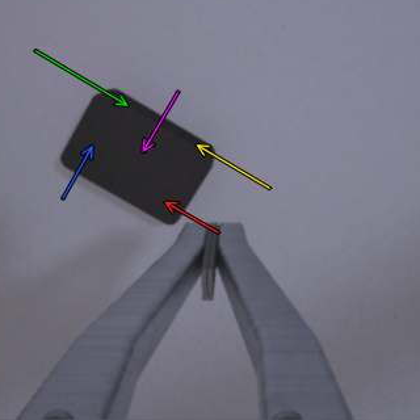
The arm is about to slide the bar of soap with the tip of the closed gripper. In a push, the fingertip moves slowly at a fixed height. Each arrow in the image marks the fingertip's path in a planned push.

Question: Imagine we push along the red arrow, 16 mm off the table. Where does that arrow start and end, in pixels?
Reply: From (218, 232) to (166, 202)

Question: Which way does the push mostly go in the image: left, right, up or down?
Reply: left

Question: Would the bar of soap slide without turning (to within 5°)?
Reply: No
